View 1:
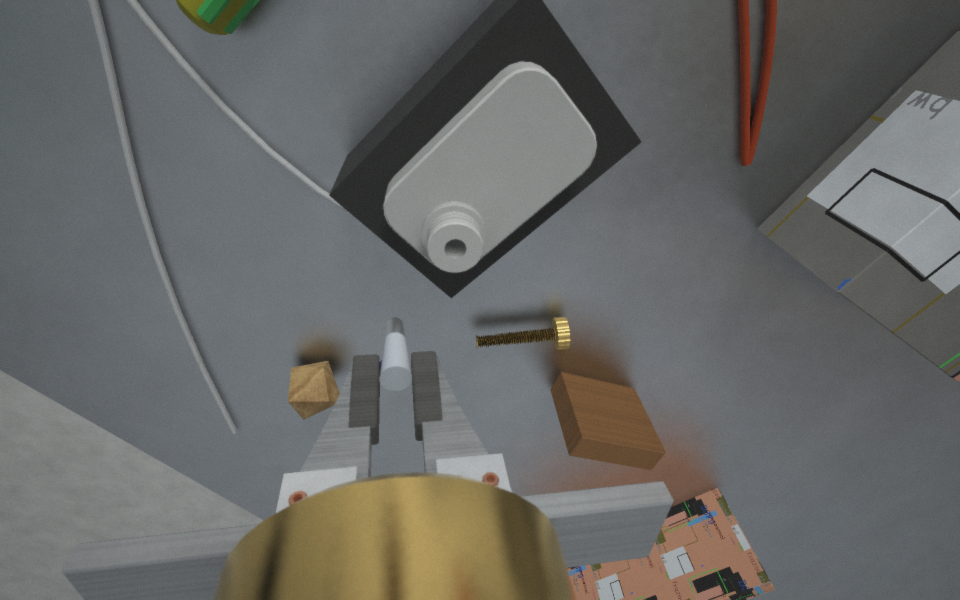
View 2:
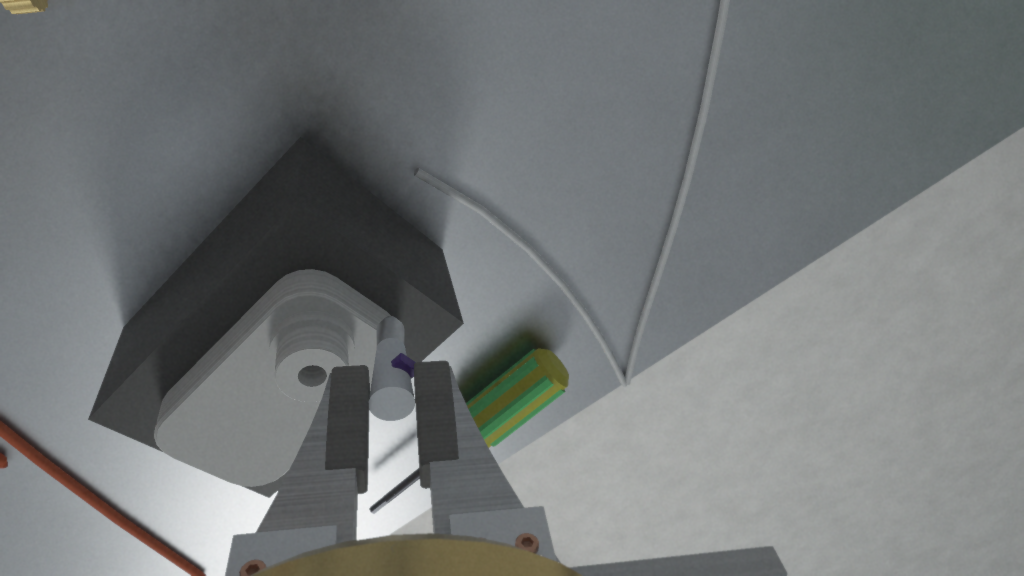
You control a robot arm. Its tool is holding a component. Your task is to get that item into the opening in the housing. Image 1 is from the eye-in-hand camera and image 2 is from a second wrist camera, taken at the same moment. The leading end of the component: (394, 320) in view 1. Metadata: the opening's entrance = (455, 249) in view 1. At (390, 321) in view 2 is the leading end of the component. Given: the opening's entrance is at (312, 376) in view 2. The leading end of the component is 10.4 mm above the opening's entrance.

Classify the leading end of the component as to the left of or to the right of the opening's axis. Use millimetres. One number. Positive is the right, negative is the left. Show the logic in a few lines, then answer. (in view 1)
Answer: Tip at (394, 320), opening at (455, 249)
Gap along the axis ≈ 10.4 mm
Pushed straight in, it lands at (396, 304)
Its miss has a component of 57.8 px to the left
Scale that way ≈ 2.72 px/mm
Offset = 57.8 / 2.72 = 21.2 mm
Answer: -21.2
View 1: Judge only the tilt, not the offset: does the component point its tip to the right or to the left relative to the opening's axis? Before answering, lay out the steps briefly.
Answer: Tip at (394, 320)
30 mm back along its center line: (396, 377)
If it were straight, that would be at (389, 377)
The difference has a component of 6.9 px to the right
At about 3.24 px/mm, that's 6.9 / 3.24 = 2.1 mm
Its rear end leans asin(2.1 / 30) = 4° that way, so its tip points to the left
Answer: Left
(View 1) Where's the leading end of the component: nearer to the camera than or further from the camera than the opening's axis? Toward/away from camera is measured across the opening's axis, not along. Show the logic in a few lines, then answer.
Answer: View 1: tip at (394, 320), opening at (455, 249)
View 2: tip at (390, 321), opening at (312, 376)
Let g be the gap along the axis, d the offset away from view 1's camera, and s the offset to the right in view 1
s ≈ -21.2 mm
In view 1 it looks 24.0 mm out along the axis: 0.47 g + 0.88 d + 0.11 s = 24.0
In view 2 it looks -13.4 mm out along the axis: 0.64 g - 0.76 d + 0.07 s = -13.4
Solving: g = 10.4 mm, d = 24.4 mm
Answer: Further
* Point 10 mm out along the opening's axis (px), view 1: (456, 262)
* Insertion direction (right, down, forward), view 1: [-0.08, -0.56, 0.83]
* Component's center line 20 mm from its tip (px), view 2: (391, 372)
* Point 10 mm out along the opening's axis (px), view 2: (312, 400)
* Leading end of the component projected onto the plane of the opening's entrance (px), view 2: (387, 298)
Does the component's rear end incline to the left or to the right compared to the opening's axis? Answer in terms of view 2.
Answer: Left
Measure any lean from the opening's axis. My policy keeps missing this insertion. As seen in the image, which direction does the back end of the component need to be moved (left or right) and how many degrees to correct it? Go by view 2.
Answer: Right, 4 degrees
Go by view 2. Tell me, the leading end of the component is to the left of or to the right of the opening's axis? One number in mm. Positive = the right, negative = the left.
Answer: 21.1
